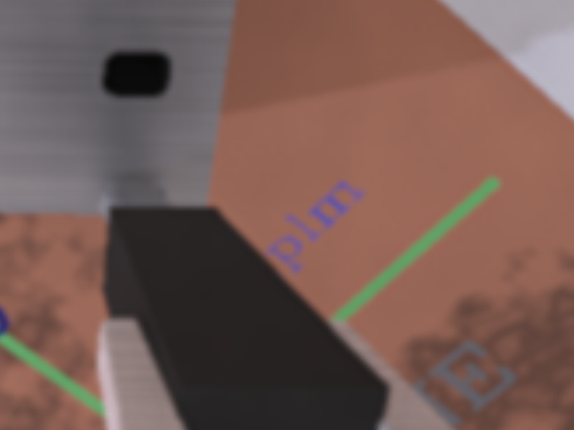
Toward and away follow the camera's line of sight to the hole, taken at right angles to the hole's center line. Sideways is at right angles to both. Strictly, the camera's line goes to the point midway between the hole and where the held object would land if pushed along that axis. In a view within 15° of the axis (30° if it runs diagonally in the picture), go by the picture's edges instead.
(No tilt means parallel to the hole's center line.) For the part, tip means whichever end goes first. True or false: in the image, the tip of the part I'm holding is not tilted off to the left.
False
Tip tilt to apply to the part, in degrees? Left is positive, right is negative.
-4.5°
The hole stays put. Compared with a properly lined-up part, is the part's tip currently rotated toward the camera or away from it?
The tip is rotated 2.1° away from the camera.
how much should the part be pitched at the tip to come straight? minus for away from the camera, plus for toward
+2.1°
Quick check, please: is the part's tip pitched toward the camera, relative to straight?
No
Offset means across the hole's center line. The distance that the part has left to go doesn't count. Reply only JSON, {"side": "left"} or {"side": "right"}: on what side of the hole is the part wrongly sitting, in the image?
{"side": "left"}
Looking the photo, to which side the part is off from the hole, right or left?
Left
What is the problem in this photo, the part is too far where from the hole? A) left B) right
A
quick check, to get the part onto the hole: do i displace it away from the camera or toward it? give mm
toward the camera, 17.5 mm
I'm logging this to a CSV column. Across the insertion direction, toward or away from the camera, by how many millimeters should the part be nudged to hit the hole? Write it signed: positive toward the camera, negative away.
17.5
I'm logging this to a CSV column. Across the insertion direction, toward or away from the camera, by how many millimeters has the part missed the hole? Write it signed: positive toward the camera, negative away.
-17.5
